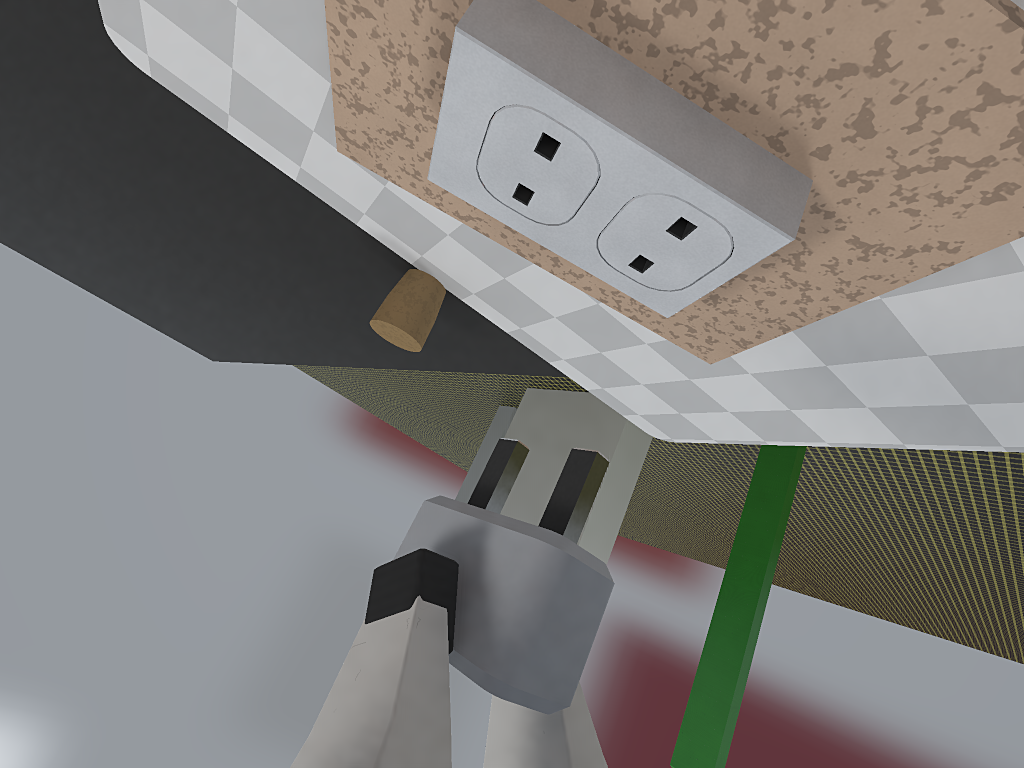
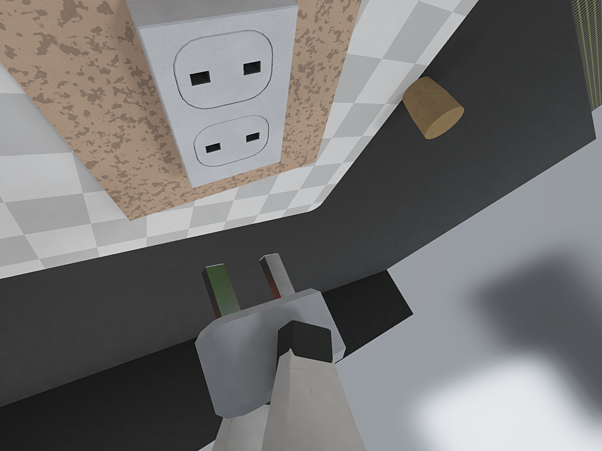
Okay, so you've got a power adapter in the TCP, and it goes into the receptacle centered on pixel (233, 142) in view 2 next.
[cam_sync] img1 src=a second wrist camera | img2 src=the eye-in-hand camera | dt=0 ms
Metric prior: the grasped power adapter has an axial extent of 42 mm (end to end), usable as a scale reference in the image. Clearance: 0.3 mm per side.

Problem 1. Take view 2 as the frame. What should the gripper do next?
Tilt the power adapter's back end 2 degrees right, pivoting on its leading end. Roll it 27 degrees counterclockwise, as seen from its back end. Move the power adapter 1.7 cm right and 3.3 cm farther from the camera. Then push it straight in.
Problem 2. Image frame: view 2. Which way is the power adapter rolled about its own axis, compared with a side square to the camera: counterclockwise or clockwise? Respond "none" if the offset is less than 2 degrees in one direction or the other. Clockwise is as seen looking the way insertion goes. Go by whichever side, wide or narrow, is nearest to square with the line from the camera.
Clockwise
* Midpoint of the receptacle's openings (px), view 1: [534, 172]
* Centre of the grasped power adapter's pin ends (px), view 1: [550, 447]
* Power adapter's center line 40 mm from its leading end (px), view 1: [460, 647]
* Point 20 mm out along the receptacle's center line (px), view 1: [504, 227]
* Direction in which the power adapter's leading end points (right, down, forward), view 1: [0.42, -0.84, 0.35]
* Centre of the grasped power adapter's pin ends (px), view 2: [242, 261]
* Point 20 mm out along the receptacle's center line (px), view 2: [247, 171]
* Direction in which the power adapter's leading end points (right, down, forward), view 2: [-0.40, -0.85, 0.33]
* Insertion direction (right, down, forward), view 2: [-0.43, -0.83, 0.34]
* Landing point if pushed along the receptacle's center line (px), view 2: [178, 109]
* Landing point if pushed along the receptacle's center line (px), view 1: [664, 179]
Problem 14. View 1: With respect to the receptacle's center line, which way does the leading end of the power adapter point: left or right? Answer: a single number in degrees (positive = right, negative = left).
1
